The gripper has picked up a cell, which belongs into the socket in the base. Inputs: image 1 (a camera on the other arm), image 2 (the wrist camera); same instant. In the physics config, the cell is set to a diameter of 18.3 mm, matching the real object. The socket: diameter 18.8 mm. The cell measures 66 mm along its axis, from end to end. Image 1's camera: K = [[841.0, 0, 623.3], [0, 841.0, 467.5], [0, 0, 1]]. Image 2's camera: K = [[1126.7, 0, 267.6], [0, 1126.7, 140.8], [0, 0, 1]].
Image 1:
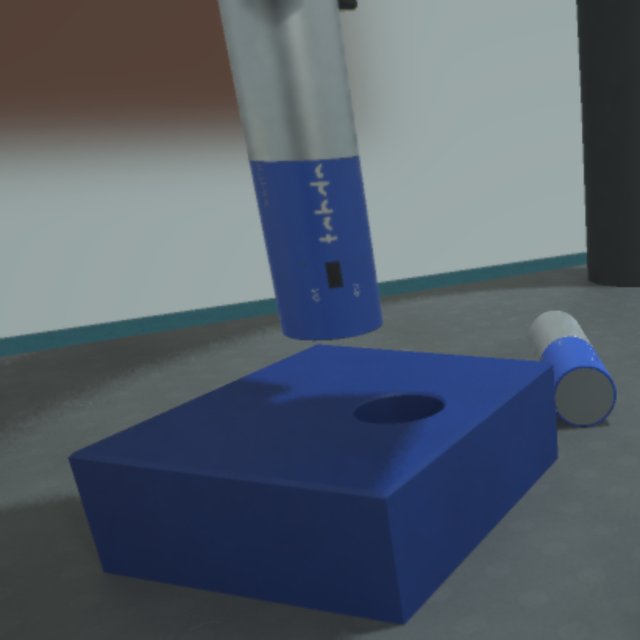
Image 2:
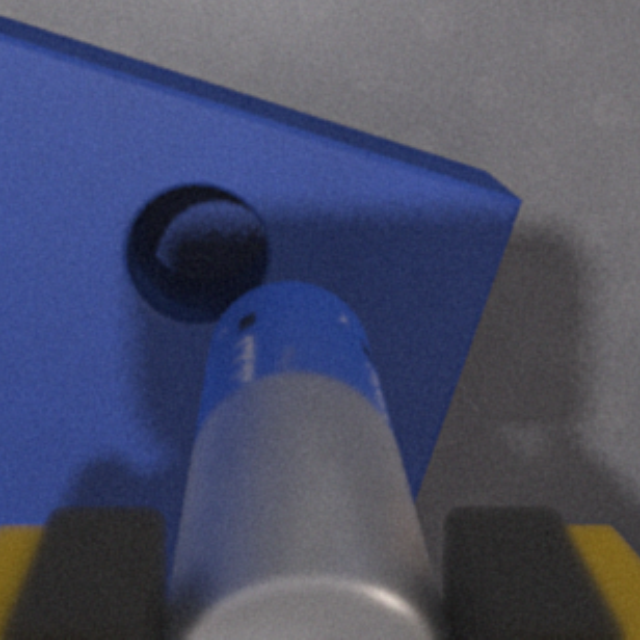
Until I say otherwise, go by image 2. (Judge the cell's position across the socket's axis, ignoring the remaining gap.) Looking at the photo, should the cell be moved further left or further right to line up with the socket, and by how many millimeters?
Further left, 11.8 mm
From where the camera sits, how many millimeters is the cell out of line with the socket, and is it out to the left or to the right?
11.8 mm, to the right
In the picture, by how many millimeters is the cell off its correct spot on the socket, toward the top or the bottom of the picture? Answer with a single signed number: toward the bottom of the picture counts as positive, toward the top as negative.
+7.2 mm
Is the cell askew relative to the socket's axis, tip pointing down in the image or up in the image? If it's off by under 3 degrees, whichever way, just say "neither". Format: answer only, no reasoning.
neither
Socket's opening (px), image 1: [399, 406]
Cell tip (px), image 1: [333, 328]
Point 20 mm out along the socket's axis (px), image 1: [386, 314]
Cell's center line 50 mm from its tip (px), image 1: [284, 32]
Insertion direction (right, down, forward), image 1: [0.02, 0.91, 0.41]
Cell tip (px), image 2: [289, 358]
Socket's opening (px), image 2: [196, 256]
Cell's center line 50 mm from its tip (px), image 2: [302, 591]
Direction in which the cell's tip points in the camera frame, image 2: [0.00, -0.14, 0.99]
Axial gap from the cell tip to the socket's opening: 20.2 mm
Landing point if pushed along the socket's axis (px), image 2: [286, 309]
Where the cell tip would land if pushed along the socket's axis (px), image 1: [349, 427]
